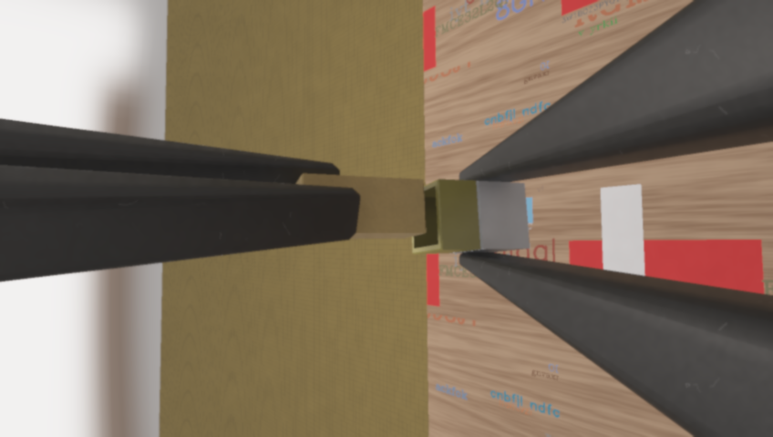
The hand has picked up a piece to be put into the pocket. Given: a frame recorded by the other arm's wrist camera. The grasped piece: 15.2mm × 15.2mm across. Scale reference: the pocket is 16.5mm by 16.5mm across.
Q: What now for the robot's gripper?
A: Move the piece 2.5 mm toward the bottom of the picture and 0.8 mm nearer to the camera. Then push it straight in.
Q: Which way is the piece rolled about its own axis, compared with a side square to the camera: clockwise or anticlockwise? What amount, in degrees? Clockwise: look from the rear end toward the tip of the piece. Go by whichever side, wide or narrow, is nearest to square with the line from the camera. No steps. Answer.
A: 10° anticlockwise
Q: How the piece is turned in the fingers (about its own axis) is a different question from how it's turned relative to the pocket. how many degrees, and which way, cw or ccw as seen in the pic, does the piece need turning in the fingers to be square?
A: 30° cw
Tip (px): [414, 210]
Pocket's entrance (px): [424, 218]
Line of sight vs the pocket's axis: 65°
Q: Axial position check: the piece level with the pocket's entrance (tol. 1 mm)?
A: No
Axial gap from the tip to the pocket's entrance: 2.9 mm
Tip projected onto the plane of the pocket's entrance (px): [423, 210]
